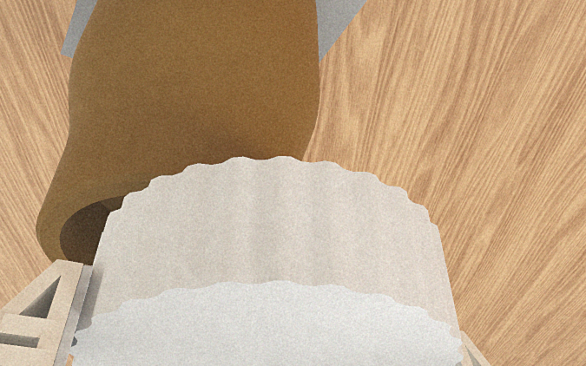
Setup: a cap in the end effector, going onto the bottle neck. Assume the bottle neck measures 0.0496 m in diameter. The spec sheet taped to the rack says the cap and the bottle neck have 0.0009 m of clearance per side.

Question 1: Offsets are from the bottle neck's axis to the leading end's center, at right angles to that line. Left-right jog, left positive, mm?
18.8 mm
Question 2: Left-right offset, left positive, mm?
-18.8 mm
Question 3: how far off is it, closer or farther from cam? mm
closer, 14.2 mm
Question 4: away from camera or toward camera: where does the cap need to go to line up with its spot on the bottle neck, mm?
away from camera, 14.2 mm
